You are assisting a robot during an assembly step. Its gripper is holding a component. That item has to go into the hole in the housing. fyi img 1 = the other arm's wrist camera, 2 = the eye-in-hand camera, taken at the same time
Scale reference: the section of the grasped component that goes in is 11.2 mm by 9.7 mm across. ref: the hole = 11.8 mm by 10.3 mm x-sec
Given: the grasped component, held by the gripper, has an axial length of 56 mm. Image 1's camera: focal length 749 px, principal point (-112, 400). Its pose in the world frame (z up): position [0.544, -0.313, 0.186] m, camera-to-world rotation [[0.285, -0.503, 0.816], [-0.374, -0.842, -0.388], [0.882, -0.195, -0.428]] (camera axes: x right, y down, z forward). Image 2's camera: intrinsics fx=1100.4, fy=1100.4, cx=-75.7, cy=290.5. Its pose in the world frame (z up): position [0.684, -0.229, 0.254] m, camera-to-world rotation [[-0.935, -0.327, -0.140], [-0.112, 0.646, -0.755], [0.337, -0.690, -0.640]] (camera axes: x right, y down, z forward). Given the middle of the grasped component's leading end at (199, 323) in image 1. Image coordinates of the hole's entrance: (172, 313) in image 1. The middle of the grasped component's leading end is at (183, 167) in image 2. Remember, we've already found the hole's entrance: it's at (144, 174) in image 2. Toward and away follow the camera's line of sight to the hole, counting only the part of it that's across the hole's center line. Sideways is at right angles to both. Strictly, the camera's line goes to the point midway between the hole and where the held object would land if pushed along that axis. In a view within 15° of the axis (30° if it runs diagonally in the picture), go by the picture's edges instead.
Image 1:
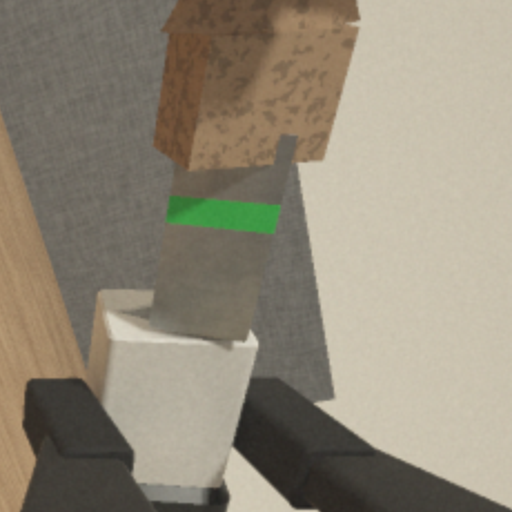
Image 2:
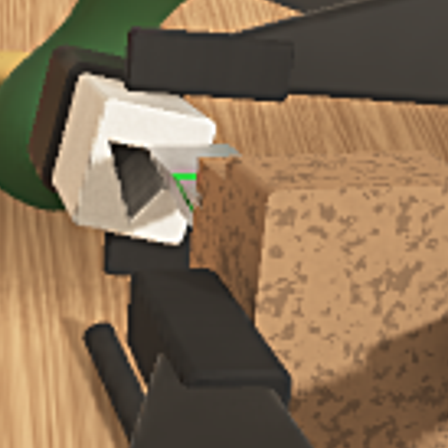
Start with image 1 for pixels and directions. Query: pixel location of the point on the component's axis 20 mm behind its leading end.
(232, 160)
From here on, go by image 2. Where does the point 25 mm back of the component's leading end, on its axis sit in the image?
(245, 227)
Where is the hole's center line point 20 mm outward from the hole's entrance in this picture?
(179, 215)
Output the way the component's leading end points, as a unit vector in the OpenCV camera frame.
[-0.06, -0.37, 0.93]
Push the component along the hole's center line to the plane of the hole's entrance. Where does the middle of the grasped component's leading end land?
(182, 166)
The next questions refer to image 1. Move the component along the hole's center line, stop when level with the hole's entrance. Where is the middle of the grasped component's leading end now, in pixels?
(197, 330)
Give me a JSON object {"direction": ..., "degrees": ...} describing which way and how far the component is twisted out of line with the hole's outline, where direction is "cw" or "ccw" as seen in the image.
{"direction": "ccw", "degrees": 13}
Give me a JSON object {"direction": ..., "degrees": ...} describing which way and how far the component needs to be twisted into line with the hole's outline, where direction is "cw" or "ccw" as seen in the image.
{"direction": "cw", "degrees": 13}
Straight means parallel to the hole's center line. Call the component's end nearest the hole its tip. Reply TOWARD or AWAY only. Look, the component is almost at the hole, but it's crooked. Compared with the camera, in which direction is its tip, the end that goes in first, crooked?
AWAY
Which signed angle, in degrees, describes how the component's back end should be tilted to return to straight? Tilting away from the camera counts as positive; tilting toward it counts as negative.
+3°
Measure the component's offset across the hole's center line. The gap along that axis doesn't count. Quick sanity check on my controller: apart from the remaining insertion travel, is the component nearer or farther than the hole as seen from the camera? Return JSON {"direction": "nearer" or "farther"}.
{"direction": "nearer"}
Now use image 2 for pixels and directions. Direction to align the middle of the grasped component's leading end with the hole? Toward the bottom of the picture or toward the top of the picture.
Down
